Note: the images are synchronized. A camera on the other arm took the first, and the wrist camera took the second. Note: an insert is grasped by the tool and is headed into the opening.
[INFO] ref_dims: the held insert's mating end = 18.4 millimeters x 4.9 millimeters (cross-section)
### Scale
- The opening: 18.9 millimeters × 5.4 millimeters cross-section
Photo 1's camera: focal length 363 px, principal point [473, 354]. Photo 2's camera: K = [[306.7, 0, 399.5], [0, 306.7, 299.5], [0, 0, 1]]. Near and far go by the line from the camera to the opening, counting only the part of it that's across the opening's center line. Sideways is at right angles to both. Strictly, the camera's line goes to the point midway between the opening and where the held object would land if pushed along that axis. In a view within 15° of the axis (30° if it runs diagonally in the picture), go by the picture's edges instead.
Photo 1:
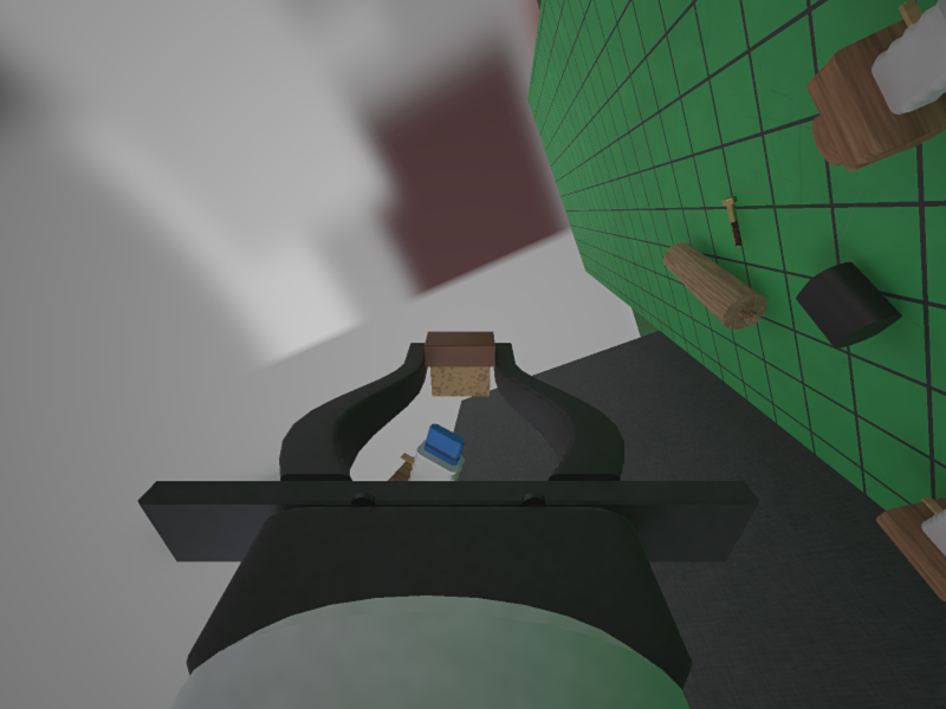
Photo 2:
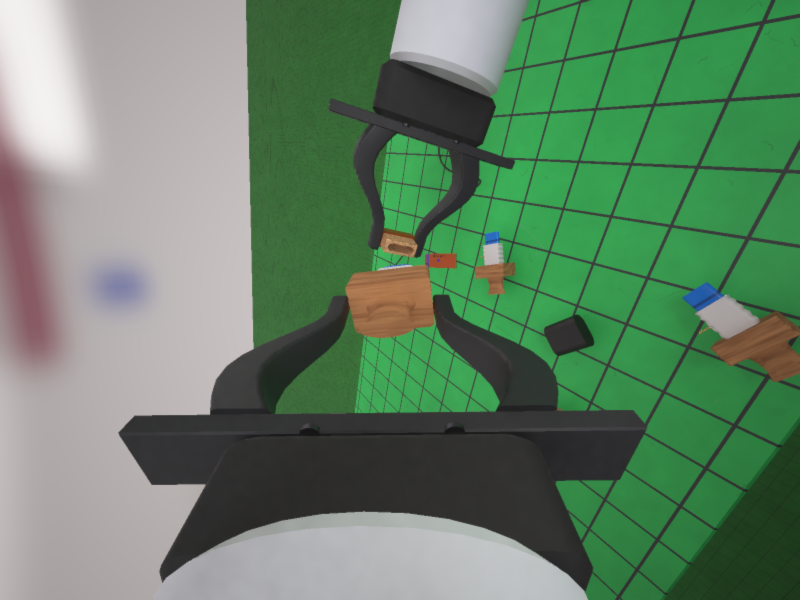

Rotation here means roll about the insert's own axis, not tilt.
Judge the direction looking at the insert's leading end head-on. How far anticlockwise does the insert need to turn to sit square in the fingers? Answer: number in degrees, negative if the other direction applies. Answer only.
+8
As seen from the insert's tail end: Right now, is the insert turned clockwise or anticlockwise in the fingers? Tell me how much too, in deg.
Anticlockwise, 8 deg
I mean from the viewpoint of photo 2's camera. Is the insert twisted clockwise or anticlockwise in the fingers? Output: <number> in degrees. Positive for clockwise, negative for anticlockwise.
-8
